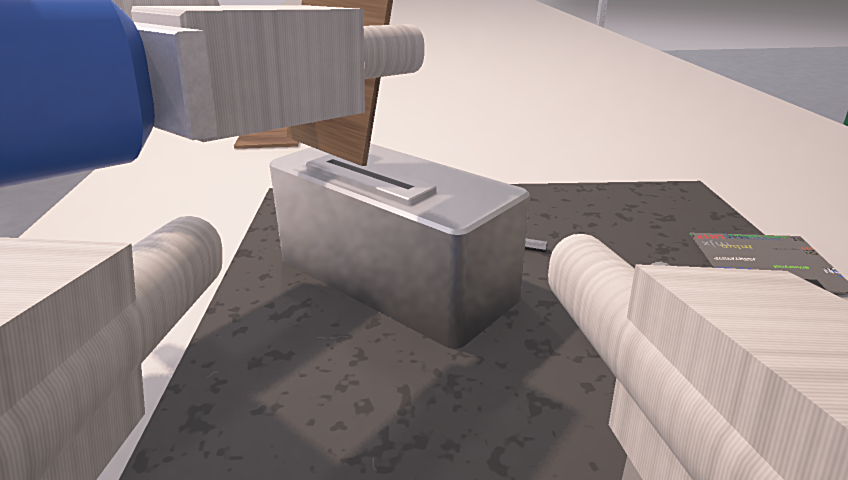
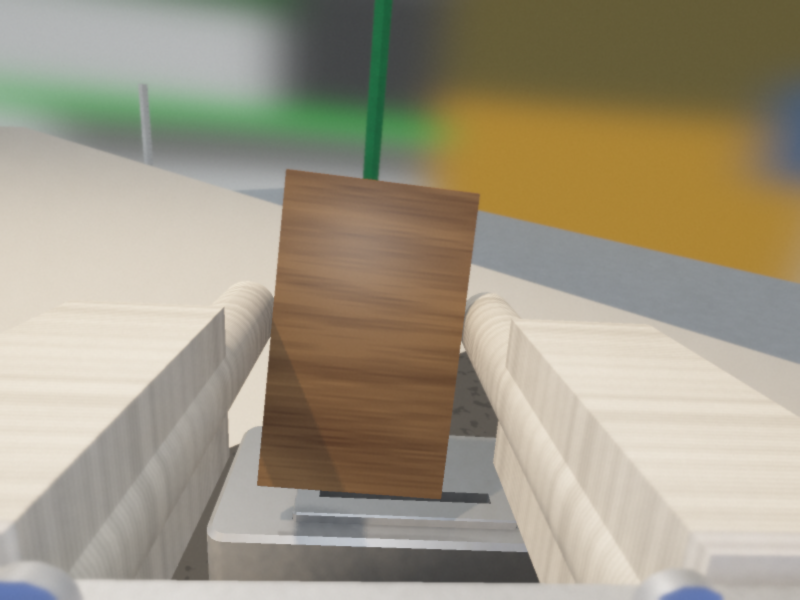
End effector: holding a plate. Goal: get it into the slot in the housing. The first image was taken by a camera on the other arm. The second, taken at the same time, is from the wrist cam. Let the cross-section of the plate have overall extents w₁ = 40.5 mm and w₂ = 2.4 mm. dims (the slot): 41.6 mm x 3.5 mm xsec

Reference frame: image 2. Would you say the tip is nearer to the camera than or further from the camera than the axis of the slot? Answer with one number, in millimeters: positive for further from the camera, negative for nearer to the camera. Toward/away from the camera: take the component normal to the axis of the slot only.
-8.9
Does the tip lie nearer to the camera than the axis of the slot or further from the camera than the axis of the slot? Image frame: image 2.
nearer
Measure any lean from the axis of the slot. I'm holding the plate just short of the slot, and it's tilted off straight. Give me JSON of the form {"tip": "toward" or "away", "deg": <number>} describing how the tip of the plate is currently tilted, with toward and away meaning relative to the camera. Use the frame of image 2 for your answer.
{"tip": "toward", "deg": 15}
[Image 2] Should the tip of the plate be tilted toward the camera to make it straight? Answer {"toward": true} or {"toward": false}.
{"toward": false}
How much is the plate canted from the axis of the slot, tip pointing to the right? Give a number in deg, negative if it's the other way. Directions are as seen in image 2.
-1
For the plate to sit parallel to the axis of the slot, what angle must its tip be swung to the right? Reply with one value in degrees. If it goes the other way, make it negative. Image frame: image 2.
1
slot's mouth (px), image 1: [367, 173]
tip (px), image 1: [324, 151]
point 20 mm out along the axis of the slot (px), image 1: [365, 118]
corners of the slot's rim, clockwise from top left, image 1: [325, 161], [332, 159], [414, 186], [408, 189]
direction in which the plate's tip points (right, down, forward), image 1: [-0.19, 0.93, 0.31]
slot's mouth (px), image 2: [405, 495]
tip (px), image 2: [350, 490]
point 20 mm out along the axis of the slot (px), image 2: [414, 425]
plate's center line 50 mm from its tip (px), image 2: [375, 266]
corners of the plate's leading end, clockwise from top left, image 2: [258, 481], [439, 494], [440, 499], [256, 486]
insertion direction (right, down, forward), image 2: [-0.09, 0.93, 0.34]
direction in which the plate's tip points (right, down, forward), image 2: [-0.11, 0.99, 0.09]
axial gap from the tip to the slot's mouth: 7.4 mm
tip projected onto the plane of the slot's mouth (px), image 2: [348, 517]
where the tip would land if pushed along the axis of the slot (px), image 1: [326, 170]
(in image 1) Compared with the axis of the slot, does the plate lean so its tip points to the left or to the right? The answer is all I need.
left
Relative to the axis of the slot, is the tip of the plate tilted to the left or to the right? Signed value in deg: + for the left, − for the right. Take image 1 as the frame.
12
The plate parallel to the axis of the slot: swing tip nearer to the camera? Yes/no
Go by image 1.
no
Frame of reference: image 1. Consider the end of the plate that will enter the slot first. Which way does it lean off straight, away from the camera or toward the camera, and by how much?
Toward the camera, 8°
